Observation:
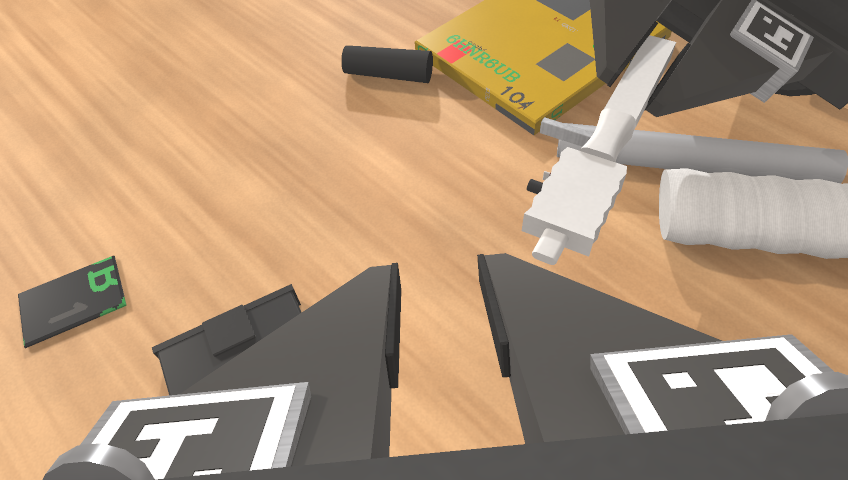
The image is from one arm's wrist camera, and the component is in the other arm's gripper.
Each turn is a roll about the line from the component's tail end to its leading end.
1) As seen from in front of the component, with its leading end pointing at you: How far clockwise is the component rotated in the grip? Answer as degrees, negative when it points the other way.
-18
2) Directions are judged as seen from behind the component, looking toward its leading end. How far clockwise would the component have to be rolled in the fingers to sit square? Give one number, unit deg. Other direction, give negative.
-18
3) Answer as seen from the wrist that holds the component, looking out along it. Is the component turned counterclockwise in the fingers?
No
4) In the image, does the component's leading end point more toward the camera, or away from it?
Toward
